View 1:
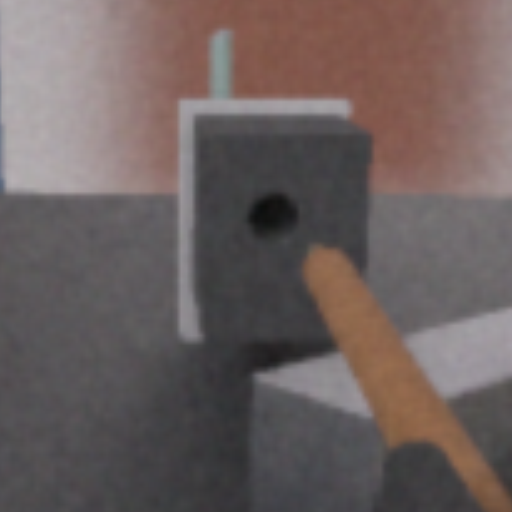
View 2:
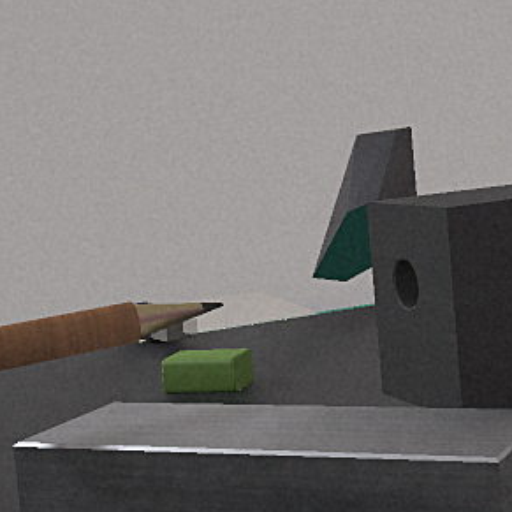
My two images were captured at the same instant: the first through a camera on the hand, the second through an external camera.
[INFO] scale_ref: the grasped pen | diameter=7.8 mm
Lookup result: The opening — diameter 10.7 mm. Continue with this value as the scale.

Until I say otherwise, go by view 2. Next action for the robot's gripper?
Shift the grasped pen 2.1 mm down in the image and 2.6 mm away from the camera. Then slide it straight in.
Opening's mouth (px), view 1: x=274, y=218
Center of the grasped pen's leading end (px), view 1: x=312, y=246
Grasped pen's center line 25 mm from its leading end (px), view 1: x=333, y=282
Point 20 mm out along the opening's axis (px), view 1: x=285, y=236
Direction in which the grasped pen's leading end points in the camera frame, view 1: [-0.01, -0.33, 0.94]
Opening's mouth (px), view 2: x=405, y=284
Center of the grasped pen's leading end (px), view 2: x=222, y=304
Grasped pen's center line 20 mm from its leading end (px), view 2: x=120, y=324
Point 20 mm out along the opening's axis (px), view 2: x=321, y=298
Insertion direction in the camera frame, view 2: [0.83, -0.11, 0.55]
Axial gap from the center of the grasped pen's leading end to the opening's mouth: 42.1 mm
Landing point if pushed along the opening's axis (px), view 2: x=409, y=273
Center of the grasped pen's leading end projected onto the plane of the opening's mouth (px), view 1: x=284, y=206
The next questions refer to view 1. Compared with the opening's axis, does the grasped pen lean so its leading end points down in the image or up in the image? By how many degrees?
Up, 2.0°
